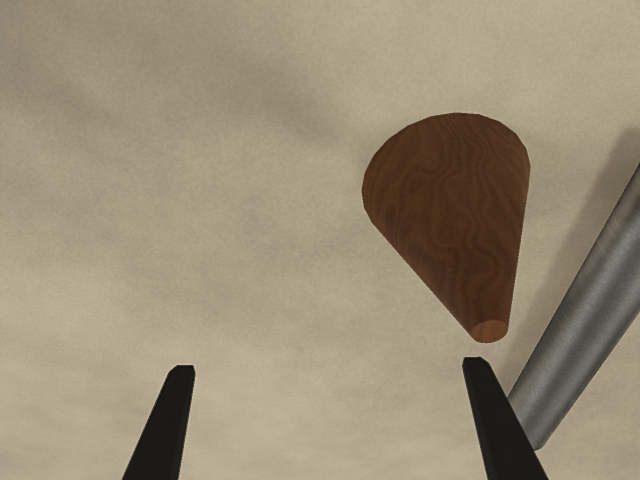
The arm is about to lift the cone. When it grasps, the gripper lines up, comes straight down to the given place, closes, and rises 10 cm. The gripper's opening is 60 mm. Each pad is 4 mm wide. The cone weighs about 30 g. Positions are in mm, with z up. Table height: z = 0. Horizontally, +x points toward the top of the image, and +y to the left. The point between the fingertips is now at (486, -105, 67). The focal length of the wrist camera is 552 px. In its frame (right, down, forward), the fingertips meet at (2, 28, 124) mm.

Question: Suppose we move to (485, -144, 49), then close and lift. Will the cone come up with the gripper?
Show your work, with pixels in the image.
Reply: Open fingertips: (362, 307) and (603, 301)
Their height above the table: 49 mm
Way in: clear.
The fingers overlap it by 9 mm from their tips.
Width at the pads: 14 mm
Once gripped, the pads press on it about 20° from head-on.
Weight: about 30 g
Center of mass: (455, 222), 0 mm horizontally from the middle of where it's gripped
The pads can hold that.
Answer: Yes

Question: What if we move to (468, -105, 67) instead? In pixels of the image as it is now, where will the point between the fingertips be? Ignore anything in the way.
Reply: (327, 408)

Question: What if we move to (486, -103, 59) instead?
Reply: (317, 336)

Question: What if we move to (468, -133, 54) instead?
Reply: (430, 360)

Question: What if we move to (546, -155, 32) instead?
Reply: (575, 35)

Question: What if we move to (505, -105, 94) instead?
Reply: (333, 431)
